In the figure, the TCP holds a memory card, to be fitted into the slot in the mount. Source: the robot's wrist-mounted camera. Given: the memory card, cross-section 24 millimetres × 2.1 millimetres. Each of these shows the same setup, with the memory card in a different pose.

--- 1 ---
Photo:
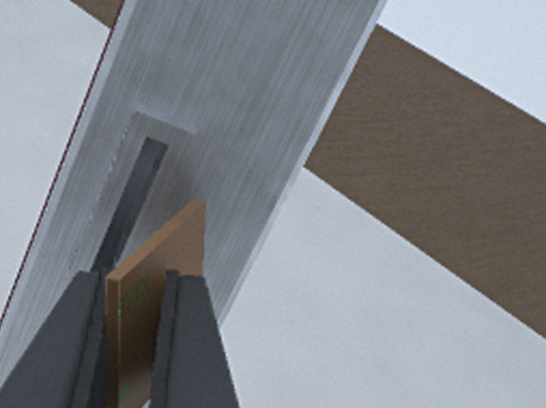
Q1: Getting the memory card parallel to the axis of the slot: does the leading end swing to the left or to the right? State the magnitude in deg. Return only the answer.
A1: 20° left

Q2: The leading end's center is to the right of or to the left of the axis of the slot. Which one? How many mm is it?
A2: 12.2 mm right

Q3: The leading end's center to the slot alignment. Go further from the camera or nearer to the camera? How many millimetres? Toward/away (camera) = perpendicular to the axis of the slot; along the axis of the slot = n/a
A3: 7.1 mm nearer

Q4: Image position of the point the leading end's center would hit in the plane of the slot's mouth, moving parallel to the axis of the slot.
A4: (197, 260)

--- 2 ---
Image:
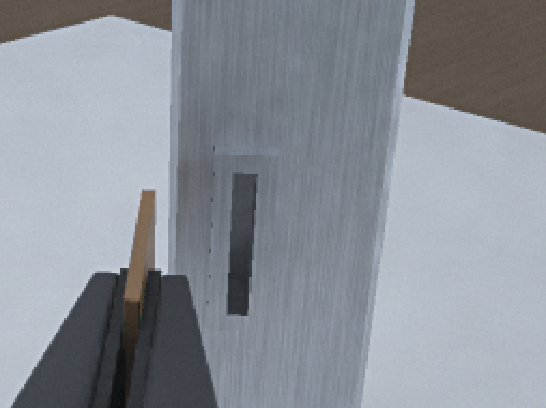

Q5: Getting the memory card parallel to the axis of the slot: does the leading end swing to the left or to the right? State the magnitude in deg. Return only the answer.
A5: 0°

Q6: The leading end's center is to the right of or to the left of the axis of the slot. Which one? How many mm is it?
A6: 14.7 mm left

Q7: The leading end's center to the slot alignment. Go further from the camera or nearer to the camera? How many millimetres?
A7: 0.6 mm nearer

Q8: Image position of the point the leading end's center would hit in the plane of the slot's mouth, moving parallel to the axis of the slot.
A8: (150, 243)

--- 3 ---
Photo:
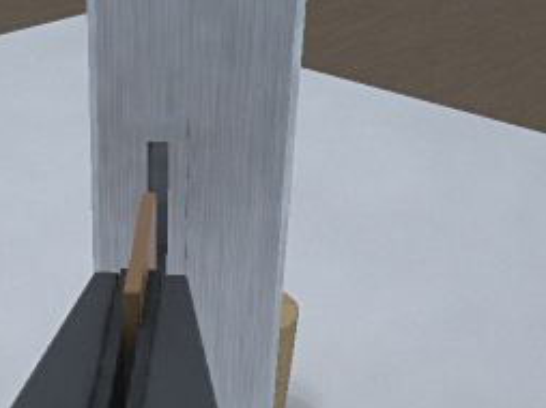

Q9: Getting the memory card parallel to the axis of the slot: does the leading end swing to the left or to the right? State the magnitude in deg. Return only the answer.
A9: 0°

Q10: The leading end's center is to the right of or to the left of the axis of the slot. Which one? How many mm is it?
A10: 0.0 mm

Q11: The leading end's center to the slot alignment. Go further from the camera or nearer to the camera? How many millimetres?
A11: 0.0 mm

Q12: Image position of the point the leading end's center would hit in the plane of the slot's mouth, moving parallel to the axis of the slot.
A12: (157, 210)

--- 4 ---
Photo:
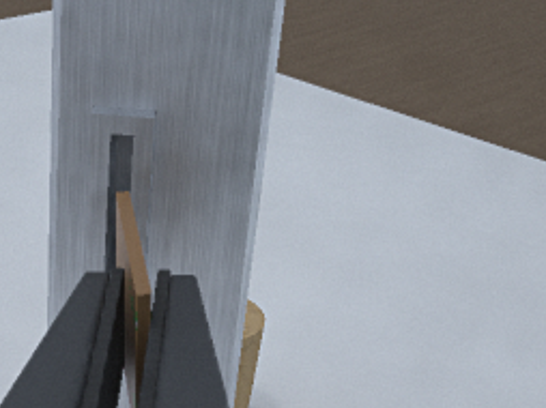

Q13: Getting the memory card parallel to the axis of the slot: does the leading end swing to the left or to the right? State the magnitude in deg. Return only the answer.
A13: 10° right

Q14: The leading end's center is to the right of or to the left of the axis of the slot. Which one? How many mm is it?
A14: 2.5 mm right

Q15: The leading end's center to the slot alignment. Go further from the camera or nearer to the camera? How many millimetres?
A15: 4.6 mm nearer

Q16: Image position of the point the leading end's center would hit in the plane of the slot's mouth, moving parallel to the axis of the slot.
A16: (127, 236)

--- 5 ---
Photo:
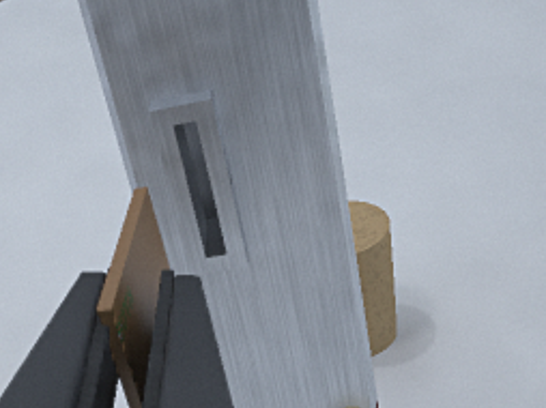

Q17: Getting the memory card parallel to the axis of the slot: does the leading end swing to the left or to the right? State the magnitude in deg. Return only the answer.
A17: 6° left

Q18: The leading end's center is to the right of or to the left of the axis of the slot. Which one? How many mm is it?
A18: 6.3 mm left

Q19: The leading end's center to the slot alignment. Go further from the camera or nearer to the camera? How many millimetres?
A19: 4.5 mm nearer

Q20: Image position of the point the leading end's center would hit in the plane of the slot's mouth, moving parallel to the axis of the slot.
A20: (162, 214)

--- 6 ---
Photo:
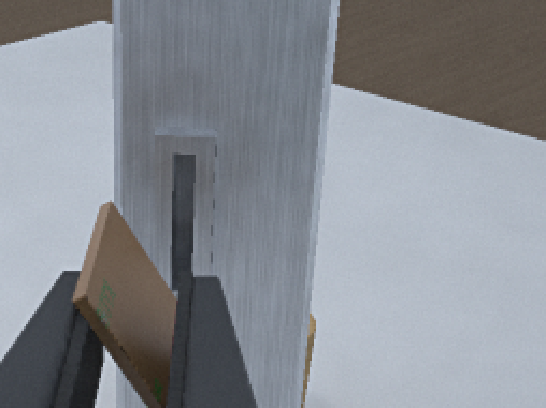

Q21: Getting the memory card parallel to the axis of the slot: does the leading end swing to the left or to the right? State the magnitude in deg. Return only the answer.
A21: 0°

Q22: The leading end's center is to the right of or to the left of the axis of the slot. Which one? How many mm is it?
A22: 5.2 mm left

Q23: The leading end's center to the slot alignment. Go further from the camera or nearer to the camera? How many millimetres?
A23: 1.3 mm nearer

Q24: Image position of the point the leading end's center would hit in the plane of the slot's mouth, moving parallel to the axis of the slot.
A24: (151, 227)

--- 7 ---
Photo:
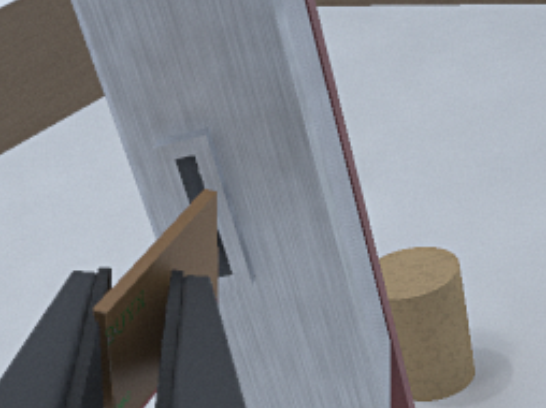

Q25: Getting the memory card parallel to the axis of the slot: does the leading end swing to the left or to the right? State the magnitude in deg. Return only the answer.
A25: 17° left

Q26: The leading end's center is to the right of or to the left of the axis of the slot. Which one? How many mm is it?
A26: 3.0 mm right

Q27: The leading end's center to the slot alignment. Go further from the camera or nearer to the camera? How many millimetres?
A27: 11.5 mm further

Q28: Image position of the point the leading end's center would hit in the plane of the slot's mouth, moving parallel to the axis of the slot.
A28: (236, 169)
